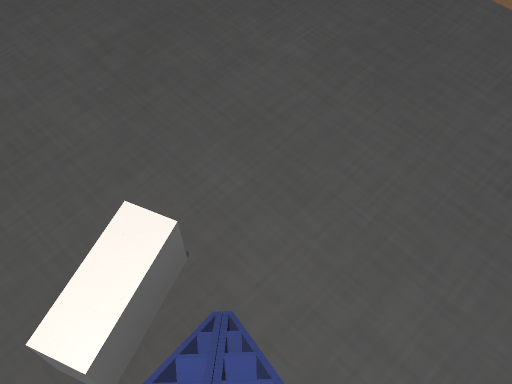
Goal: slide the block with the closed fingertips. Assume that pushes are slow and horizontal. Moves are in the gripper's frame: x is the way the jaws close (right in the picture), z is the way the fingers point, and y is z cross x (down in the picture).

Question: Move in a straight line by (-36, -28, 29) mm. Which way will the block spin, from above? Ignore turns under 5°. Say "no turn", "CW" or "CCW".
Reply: CCW

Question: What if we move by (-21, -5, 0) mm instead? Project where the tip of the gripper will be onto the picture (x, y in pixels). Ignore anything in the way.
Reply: (162, 316)

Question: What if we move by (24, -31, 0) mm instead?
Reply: (290, 242)

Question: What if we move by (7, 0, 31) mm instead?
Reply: (242, 292)

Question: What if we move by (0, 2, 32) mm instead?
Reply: (226, 295)

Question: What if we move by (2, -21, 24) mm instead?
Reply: (229, 249)

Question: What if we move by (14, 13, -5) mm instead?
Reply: (263, 368)
